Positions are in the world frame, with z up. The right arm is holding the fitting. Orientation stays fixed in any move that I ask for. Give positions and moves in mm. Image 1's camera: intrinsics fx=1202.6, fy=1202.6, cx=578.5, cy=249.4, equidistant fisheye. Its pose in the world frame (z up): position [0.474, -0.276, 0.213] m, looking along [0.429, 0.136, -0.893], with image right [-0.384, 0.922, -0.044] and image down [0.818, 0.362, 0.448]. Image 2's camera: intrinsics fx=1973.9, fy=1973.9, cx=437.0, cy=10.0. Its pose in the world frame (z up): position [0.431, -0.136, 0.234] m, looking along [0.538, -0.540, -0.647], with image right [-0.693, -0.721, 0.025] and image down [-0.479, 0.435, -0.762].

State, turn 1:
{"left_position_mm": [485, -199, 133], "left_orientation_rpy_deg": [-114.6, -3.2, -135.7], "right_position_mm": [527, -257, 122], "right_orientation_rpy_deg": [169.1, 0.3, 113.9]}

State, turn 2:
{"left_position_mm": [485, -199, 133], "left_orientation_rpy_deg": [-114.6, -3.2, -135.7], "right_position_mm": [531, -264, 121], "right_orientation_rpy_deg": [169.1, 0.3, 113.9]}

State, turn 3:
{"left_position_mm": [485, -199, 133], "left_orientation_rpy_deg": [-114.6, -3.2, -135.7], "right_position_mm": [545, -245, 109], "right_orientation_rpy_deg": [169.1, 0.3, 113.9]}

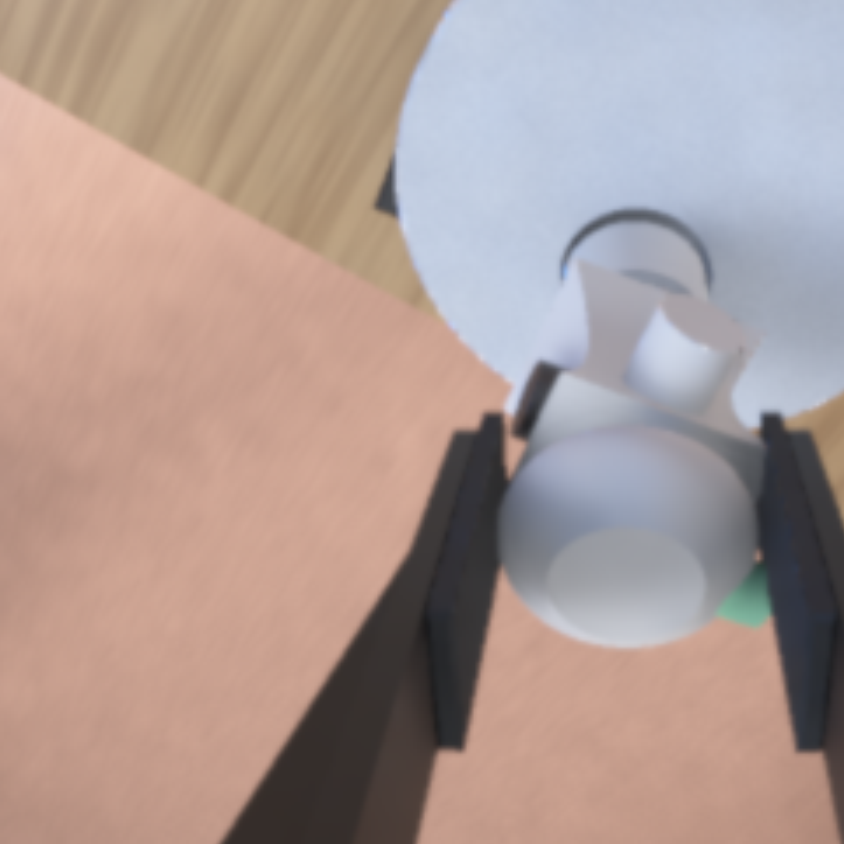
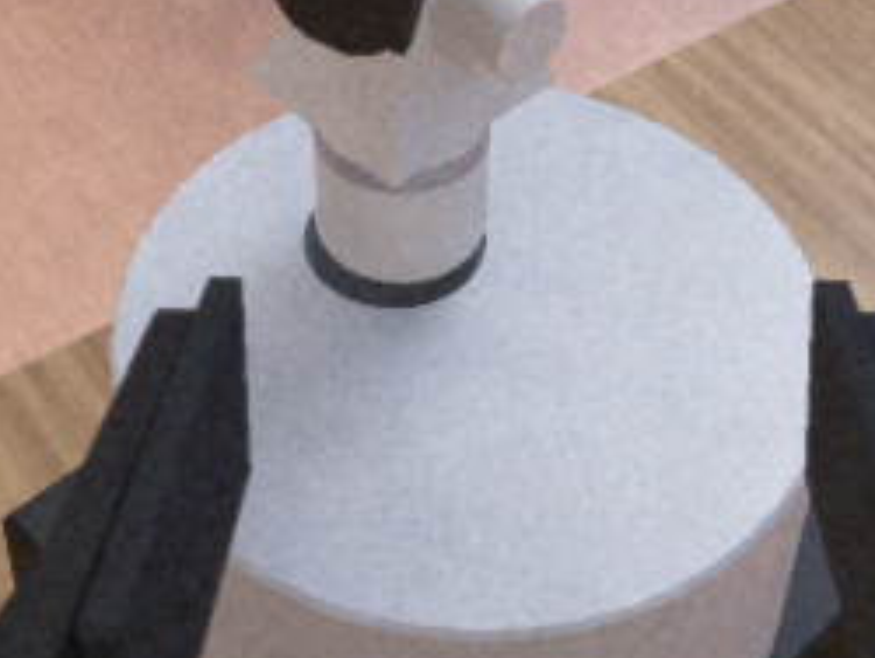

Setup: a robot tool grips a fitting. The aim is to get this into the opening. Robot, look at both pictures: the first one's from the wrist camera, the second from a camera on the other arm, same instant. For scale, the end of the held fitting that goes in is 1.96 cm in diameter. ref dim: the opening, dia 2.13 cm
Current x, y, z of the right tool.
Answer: [545, -245, 109]

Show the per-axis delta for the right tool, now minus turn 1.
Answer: [18, 12, -13]
